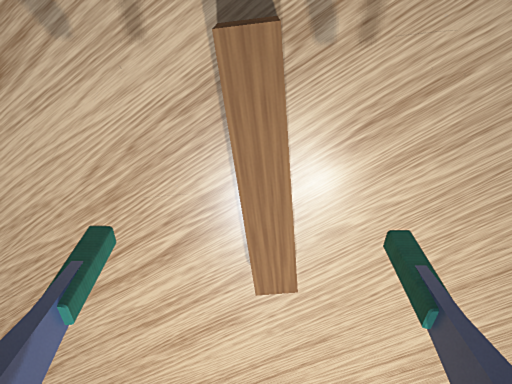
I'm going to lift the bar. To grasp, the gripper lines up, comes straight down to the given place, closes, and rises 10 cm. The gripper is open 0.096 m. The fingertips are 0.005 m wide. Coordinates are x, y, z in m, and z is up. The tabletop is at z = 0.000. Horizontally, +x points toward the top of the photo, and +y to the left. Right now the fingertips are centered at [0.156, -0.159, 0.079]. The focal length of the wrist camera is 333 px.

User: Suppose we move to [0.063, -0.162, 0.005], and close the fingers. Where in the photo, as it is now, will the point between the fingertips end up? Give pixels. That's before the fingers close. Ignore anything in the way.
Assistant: [257, 270]

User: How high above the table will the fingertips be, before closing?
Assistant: 0.005 m

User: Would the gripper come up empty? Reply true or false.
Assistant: false
